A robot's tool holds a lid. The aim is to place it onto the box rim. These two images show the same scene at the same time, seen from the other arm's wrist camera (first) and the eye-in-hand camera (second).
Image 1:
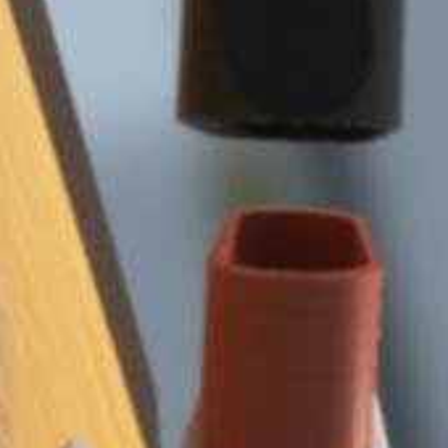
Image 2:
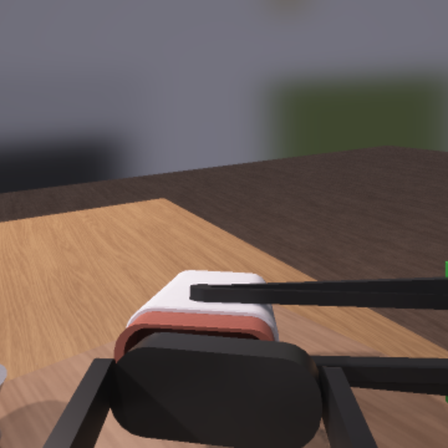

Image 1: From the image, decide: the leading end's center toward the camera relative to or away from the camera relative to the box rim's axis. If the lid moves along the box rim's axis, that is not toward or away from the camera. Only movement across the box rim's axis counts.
toward
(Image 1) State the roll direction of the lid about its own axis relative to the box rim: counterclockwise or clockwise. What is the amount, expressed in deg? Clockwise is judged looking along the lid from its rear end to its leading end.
0°
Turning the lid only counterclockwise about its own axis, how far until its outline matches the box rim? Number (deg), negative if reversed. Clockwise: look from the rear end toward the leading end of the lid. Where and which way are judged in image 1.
0
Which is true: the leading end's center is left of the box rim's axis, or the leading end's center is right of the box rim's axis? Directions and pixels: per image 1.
left
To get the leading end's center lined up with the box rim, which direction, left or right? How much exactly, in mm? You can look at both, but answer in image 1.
right, 1.2 mm
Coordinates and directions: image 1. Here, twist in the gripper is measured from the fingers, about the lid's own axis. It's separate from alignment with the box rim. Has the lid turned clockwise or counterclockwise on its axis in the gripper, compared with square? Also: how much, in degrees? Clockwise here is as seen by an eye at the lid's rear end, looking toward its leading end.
0°
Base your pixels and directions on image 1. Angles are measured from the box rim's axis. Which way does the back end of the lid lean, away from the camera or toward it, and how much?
Away from the camera, 6 degrees.
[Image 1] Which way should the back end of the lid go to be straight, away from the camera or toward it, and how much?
Toward the camera, 6 degrees.
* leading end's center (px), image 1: [290, 133]
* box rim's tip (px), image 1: [295, 236]
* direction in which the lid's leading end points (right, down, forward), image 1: [-0.04, 0.99, -0.11]
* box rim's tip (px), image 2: [195, 357]
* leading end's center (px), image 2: [222, 377]
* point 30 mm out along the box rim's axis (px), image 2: [181, 393]
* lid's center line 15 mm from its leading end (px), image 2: [212, 397]
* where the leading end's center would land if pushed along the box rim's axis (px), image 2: [224, 363]
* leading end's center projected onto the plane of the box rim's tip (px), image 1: [284, 248]
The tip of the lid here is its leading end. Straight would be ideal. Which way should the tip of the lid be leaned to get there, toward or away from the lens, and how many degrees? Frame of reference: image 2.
Away from the lens, 2°
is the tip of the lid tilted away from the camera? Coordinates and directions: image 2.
no
